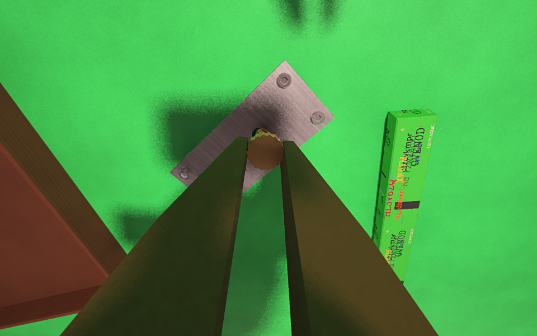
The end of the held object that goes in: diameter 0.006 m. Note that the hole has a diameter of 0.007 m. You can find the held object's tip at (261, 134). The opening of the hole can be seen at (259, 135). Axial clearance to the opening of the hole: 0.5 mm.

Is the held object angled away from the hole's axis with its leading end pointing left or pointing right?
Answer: Left
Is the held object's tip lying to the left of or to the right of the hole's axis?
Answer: Right
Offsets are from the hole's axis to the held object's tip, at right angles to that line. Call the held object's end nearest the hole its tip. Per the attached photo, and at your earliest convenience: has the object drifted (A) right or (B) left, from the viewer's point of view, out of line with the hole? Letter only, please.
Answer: A
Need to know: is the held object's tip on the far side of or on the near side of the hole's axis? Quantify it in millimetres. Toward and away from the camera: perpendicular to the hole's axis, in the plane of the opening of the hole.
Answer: 0.7 mm to the near side
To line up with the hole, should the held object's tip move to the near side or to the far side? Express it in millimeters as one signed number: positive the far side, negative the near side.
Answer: +0.7
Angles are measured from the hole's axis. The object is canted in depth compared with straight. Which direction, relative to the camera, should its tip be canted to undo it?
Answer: Toward the camera
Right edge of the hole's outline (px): (267, 135)
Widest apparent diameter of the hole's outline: 15 px
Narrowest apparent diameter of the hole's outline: 14 px
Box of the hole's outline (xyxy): [251, 127, 267, 142]
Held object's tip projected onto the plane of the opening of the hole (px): (262, 133)
